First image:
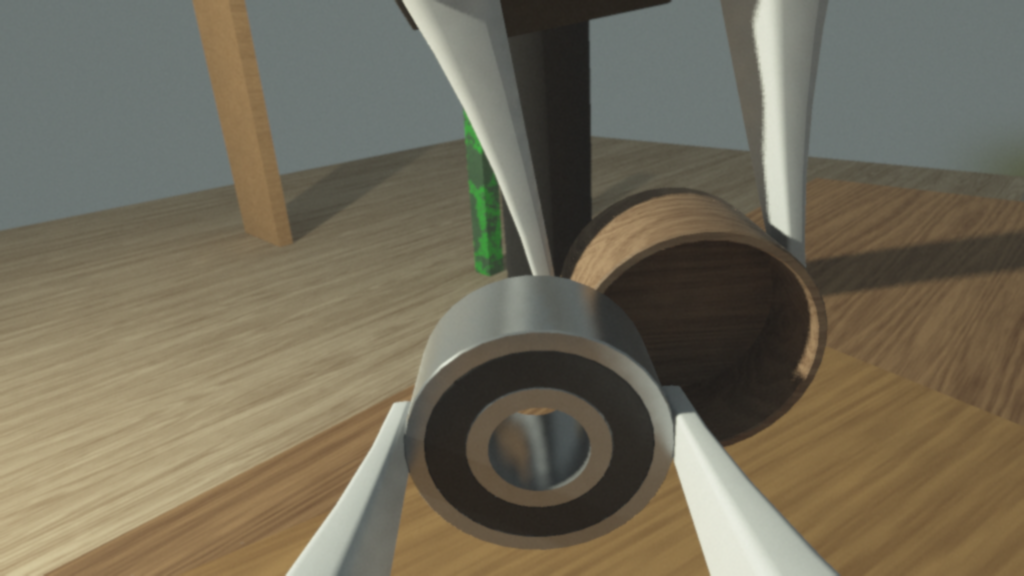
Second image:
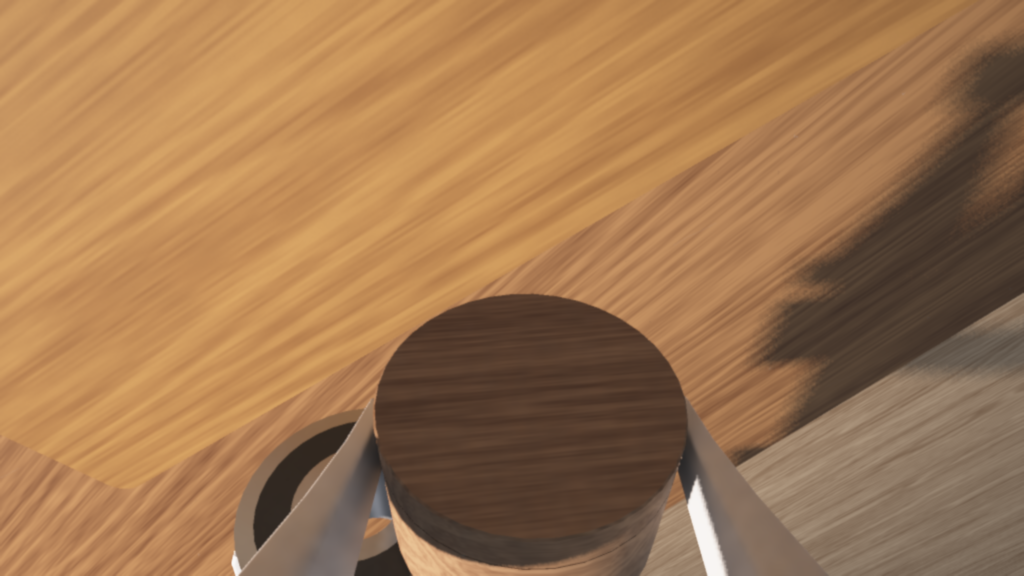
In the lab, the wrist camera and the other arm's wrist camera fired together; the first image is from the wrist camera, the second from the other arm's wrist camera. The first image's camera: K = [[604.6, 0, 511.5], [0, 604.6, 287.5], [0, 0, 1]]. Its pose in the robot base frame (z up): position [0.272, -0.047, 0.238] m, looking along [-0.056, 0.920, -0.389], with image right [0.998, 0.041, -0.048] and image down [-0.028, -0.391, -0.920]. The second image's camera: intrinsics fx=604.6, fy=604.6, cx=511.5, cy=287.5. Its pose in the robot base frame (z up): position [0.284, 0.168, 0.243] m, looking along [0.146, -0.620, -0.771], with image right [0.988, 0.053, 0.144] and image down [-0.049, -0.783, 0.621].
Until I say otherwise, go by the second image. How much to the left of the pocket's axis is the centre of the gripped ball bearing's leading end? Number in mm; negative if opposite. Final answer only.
33
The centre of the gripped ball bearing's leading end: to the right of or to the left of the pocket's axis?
left
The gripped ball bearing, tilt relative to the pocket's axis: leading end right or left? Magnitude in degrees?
0.0 degrees
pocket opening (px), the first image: [698, 351]
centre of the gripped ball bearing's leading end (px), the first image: [534, 379]
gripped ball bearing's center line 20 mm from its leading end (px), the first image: [538, 442]
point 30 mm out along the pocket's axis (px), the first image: [752, 447]
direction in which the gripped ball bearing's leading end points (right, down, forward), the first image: [0.00, -0.40, 0.92]
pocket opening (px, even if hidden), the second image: [524, 496]
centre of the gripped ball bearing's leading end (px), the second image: [357, 499]
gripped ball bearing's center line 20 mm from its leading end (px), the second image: [370, 549]
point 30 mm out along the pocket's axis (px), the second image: [521, 568]
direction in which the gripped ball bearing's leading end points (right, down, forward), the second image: [0.01, -0.77, -0.64]
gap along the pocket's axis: 1 mm
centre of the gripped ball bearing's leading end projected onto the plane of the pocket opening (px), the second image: [356, 497]
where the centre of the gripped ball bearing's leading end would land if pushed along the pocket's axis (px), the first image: [534, 377]
